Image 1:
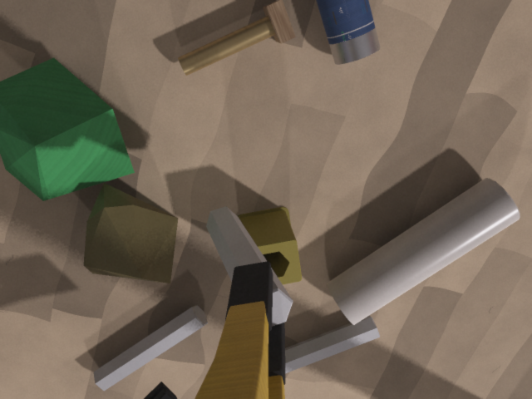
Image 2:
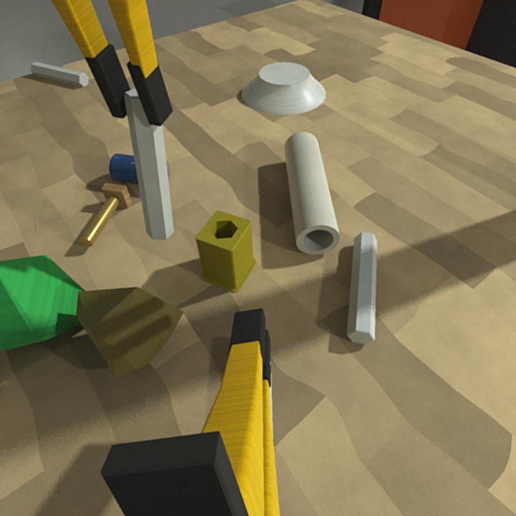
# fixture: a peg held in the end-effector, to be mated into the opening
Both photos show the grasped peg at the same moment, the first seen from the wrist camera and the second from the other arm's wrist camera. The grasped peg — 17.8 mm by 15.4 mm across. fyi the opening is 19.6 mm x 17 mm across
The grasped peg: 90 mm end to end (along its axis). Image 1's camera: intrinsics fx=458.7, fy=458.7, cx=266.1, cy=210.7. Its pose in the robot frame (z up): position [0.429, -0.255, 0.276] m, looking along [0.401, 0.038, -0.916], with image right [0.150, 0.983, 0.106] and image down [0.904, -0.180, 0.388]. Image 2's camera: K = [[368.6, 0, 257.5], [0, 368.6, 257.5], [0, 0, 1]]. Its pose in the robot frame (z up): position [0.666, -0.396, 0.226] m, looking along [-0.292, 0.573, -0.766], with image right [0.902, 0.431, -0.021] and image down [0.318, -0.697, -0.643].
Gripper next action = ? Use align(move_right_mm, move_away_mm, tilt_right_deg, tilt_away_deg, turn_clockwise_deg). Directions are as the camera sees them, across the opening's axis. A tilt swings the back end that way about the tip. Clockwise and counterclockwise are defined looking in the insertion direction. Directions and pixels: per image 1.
align(24.8, 34.5, -11, 0, 3)

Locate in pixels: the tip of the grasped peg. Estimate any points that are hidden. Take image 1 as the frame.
[221, 220]

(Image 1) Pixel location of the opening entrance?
[273, 265]

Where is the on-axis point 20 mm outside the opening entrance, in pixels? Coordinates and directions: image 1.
[277, 283]

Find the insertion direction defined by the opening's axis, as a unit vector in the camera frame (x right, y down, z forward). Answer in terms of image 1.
[-0.11, -0.39, 0.92]

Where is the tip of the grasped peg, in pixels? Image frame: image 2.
[160, 233]

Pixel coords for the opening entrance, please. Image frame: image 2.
[223, 229]

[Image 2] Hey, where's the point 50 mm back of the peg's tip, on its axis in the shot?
[151, 164]

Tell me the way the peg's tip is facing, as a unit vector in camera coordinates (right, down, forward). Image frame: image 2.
[-0.06, 0.76, 0.64]

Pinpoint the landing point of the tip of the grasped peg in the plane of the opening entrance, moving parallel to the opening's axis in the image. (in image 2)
[161, 236]

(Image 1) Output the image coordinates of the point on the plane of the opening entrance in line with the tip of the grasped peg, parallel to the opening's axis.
[221, 218]

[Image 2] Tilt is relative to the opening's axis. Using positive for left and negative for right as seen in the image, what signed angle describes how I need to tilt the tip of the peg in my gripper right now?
-7.1°
